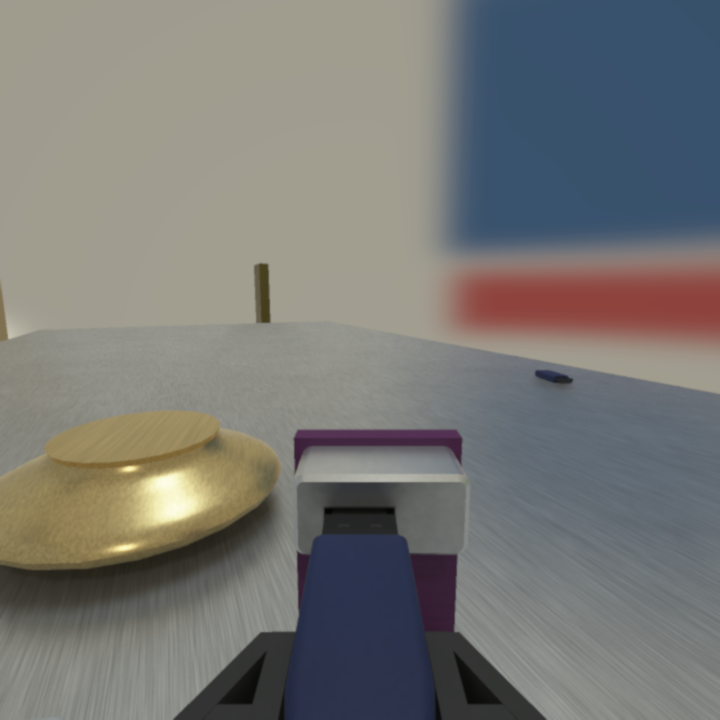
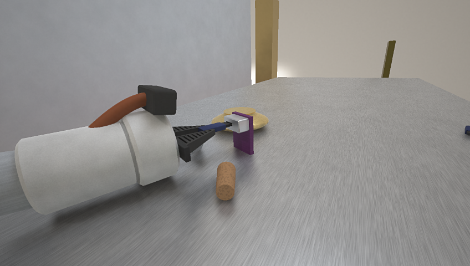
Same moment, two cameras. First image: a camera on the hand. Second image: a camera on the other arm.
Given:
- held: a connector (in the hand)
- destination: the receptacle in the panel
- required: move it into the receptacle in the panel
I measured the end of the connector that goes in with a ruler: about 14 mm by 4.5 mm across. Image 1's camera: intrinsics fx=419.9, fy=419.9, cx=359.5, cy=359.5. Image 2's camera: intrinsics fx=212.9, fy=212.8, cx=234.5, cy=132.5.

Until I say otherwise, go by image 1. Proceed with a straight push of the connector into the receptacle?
Yes. It's lined up and straight, so slide it straight in.
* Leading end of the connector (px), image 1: (360, 524)
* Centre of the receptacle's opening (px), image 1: (359, 518)
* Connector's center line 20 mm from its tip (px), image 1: (360, 596)
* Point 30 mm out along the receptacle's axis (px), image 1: (359, 638)
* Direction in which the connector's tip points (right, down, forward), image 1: [0.00, -0.16, 0.99]
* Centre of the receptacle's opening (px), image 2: (229, 123)
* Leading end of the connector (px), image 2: (228, 124)
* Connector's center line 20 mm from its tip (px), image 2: (215, 127)
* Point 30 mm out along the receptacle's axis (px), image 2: (210, 128)
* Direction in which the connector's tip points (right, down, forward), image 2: [0.80, -0.23, 0.55]
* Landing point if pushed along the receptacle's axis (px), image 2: (229, 124)
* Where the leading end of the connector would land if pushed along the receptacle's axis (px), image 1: (360, 519)
